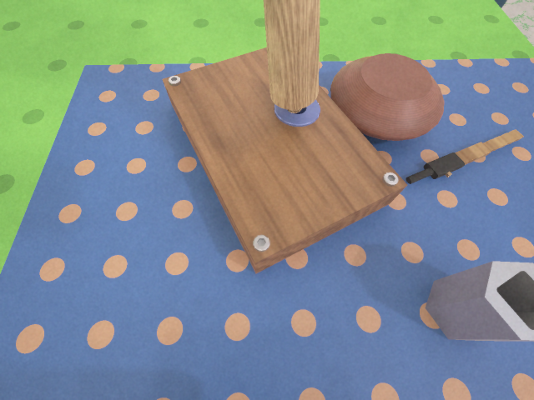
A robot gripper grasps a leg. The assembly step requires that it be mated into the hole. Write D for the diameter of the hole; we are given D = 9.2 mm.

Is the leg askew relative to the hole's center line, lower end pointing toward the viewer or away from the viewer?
Away
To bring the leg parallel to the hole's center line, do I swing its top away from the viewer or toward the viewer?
Away
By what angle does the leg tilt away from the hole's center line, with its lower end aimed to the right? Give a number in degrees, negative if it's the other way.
7
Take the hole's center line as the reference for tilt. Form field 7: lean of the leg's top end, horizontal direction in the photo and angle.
Left, 7°
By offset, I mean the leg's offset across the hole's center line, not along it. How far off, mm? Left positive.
1.4 mm
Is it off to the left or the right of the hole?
left
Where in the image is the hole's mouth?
(297, 107)
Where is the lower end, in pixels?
(294, 107)
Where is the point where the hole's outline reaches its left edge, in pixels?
(288, 106)
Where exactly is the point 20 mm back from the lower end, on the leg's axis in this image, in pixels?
(293, 73)
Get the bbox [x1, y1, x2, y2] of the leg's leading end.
[286, 101, 302, 113]
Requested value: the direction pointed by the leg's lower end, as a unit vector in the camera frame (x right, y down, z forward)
[0.11, 0.43, 0.90]
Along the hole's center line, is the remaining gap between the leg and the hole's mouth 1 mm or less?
Yes
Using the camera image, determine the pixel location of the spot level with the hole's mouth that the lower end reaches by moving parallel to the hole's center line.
(294, 108)
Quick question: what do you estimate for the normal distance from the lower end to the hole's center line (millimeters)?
1.8
